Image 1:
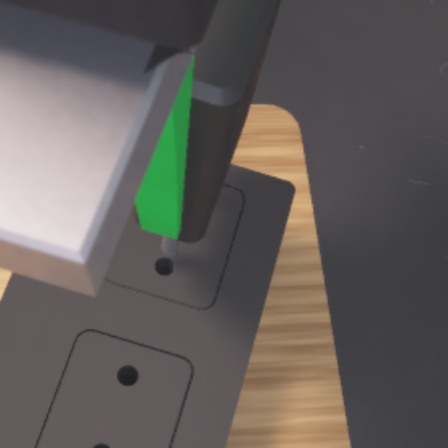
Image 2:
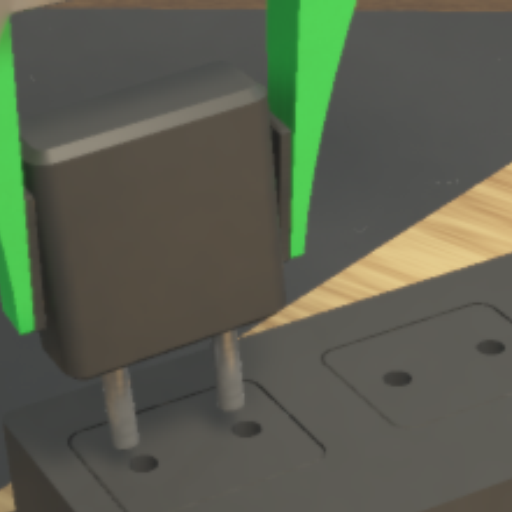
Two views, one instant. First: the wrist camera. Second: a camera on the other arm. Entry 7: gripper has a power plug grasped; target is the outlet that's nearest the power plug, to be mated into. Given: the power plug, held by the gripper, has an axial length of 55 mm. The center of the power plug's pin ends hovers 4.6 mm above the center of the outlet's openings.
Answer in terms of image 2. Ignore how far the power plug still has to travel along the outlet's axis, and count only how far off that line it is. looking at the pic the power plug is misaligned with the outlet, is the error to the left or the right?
to the left
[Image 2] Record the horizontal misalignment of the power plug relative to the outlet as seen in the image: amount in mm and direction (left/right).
2.4 mm left
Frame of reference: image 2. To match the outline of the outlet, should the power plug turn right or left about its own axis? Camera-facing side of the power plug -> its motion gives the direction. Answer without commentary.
Right
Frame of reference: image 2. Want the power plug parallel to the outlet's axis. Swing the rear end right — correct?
Yes
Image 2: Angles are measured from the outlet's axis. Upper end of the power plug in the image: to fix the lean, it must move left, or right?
right
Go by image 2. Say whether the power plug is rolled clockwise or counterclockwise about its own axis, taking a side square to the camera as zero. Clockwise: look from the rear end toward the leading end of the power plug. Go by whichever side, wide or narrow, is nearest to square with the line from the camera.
Counterclockwise
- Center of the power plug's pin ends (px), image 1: (182, 216)
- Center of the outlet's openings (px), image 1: (175, 233)
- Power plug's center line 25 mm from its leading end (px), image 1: (196, 142)
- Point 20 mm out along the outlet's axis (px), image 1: (181, 184)
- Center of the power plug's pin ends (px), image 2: (179, 425)
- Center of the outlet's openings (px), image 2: (195, 446)
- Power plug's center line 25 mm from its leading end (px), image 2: (160, 289)
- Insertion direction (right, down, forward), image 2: [0.05, 0.79, 0.61]
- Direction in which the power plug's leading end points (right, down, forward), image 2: [0.11, 0.78, 0.61]
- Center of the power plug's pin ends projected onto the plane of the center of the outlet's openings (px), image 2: (180, 448)
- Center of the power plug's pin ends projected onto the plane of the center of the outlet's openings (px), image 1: (181, 226)
